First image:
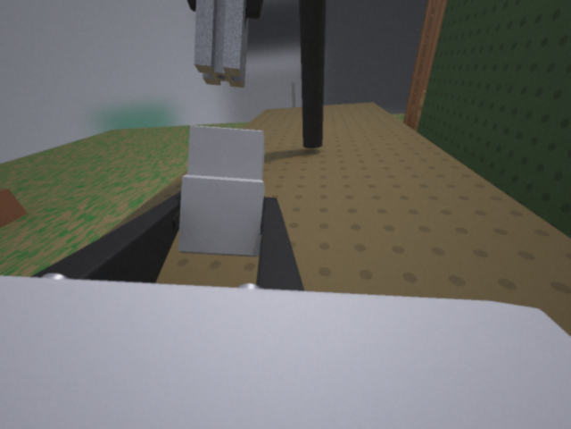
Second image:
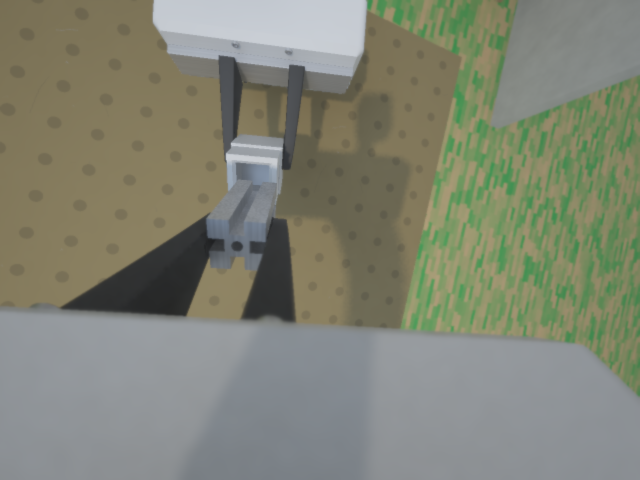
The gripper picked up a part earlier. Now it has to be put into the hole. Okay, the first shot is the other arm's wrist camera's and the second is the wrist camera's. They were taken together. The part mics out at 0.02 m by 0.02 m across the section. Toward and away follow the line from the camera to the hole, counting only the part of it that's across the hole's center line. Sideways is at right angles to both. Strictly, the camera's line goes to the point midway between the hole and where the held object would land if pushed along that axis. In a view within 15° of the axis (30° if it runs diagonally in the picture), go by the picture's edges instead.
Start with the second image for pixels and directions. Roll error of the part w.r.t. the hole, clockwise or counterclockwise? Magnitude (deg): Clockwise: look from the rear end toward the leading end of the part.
0 deg
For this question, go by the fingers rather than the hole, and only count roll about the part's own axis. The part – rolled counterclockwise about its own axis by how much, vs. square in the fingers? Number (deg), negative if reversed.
0
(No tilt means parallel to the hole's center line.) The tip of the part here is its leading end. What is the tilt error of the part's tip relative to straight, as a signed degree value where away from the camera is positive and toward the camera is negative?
+4°
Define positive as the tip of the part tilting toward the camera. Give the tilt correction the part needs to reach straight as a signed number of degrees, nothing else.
4
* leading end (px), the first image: (221, 77)
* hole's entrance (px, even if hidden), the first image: (232, 138)
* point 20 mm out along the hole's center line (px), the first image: (235, 97)
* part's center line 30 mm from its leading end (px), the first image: (224, 9)
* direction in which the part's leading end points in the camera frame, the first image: [-0.08, 0.99, 0.11]
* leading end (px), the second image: (257, 199)
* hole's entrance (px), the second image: (252, 180)
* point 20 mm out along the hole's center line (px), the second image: (247, 193)
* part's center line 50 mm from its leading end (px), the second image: (238, 244)
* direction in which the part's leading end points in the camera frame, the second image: [-0.04, -0.45, 0.89]
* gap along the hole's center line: 28.8 mm
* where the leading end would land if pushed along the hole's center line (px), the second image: (263, 181)
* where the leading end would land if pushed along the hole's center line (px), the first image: (218, 136)
